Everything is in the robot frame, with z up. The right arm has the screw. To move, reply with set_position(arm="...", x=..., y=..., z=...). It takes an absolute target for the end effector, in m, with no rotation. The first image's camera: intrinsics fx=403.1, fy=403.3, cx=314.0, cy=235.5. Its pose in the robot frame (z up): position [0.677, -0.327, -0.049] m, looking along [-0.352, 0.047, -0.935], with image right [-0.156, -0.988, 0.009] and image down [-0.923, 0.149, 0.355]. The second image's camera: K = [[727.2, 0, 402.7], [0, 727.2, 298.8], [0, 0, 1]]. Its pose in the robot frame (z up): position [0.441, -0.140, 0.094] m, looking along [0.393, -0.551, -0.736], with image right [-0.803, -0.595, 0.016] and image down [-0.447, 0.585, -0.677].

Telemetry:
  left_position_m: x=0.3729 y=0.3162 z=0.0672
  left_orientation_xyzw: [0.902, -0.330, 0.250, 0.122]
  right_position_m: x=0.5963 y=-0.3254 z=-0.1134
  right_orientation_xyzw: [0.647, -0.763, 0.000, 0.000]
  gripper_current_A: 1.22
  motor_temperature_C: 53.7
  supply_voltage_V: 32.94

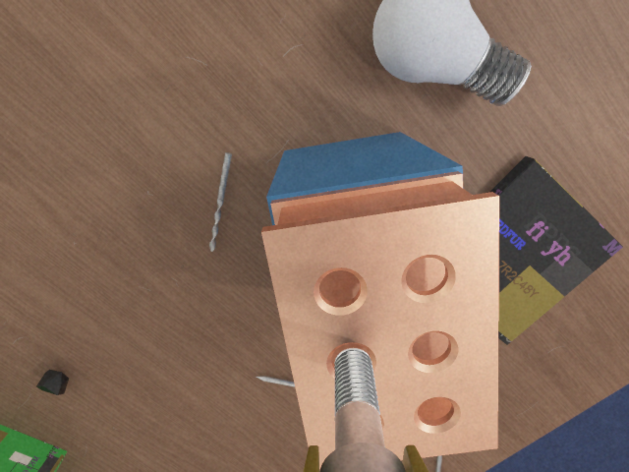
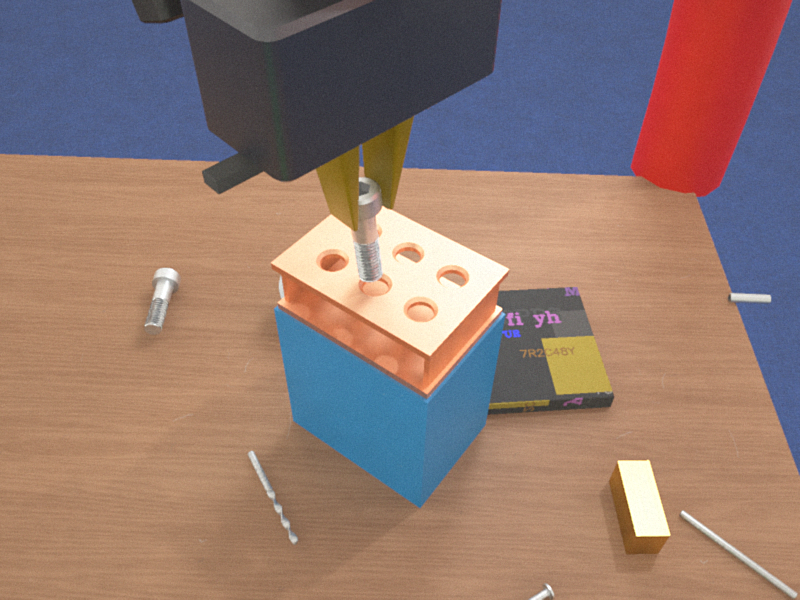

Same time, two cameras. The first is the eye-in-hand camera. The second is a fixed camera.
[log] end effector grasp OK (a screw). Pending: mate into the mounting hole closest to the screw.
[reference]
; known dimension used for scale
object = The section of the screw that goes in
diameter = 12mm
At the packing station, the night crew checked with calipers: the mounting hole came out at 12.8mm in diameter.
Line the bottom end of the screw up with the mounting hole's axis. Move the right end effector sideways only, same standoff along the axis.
set_position(arm="right", x=0.5931, y=-0.3249, z=-0.1134)

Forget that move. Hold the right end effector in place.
set_position(arm="right", x=0.5963, y=-0.3254, z=-0.1134)
